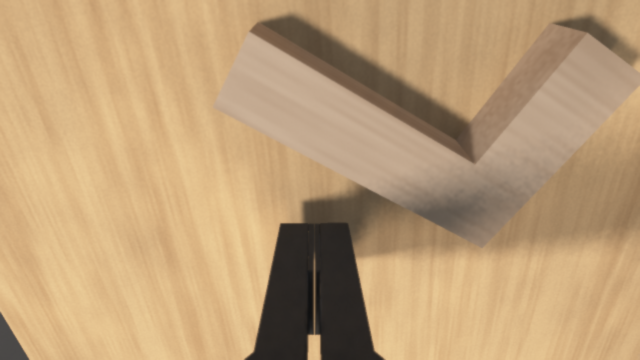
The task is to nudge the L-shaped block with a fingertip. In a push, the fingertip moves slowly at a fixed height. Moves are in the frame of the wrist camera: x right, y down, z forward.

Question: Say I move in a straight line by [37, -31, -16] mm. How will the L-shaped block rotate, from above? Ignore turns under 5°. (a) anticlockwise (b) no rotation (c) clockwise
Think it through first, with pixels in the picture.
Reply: The push goes from [314, 254] to [450, 150].
In the picture, it goes mostly right.
The center of mass is at [426, 133]. Projected to the push's height, it's at [428, 137].
The push's line passes below the center of mass.
Pushing right, below the center of mass, turns it counterclockwise.
Answer: a

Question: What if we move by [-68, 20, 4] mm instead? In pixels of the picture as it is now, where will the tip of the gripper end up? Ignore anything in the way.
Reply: [105, 312]
